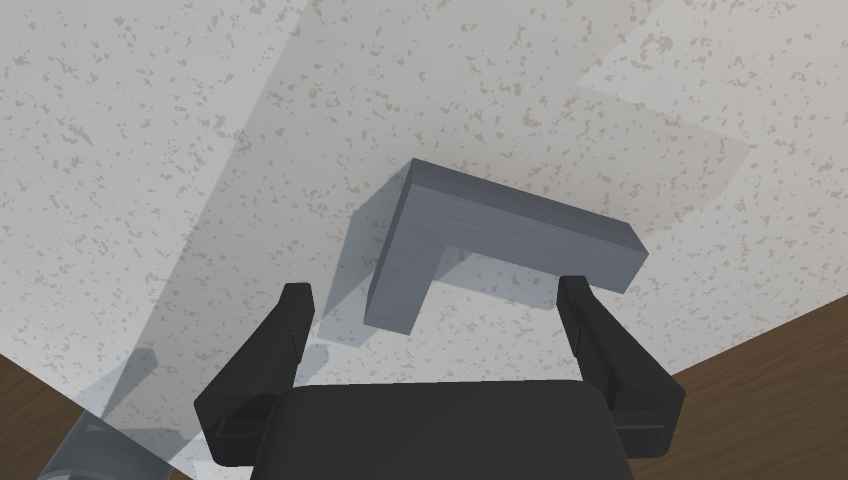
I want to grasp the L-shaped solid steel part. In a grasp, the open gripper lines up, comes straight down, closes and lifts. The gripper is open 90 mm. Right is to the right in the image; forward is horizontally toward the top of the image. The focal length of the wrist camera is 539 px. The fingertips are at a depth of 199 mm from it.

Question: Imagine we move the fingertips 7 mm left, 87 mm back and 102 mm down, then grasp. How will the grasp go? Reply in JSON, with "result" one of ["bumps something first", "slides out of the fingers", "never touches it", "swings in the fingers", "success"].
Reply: {"result": "slides out of the fingers"}
